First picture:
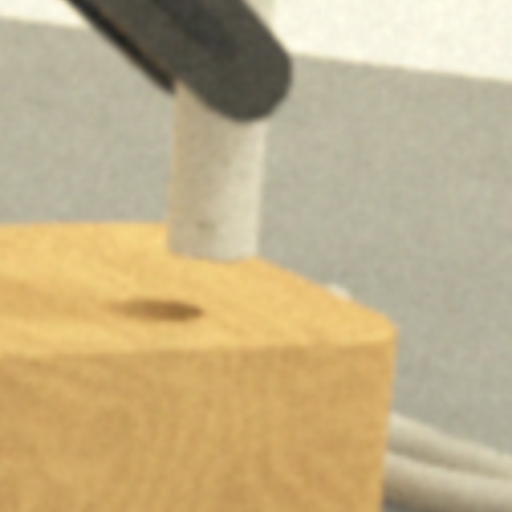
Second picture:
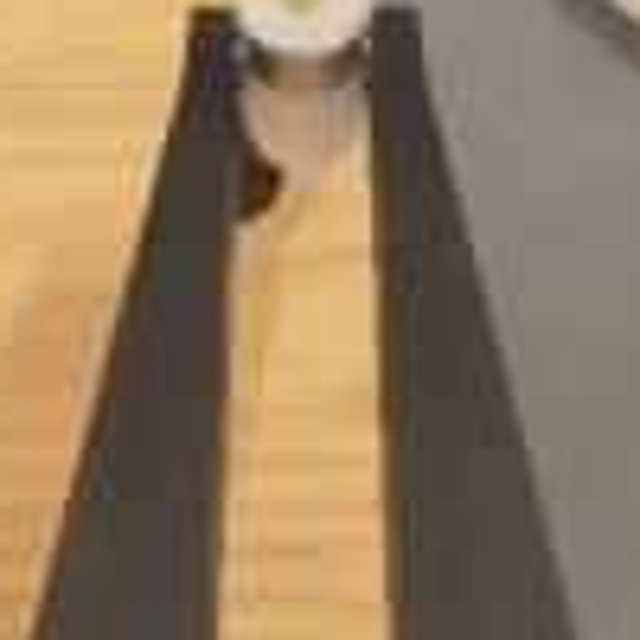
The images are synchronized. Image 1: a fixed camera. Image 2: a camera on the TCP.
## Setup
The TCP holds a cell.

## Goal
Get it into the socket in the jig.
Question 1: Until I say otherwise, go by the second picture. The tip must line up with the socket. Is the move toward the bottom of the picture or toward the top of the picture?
Down
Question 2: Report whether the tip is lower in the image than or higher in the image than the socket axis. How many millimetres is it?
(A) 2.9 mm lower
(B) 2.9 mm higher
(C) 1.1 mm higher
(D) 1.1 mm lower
B
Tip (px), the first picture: (209, 253)
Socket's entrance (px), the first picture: (157, 309)
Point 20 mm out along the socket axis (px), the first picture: (169, 142)
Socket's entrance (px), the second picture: (225, 165)
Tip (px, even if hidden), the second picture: (304, 115)
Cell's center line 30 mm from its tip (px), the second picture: (303, 33)
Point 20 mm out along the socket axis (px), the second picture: (216, 120)
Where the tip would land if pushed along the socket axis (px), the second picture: (305, 134)
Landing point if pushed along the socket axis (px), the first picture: (204, 323)
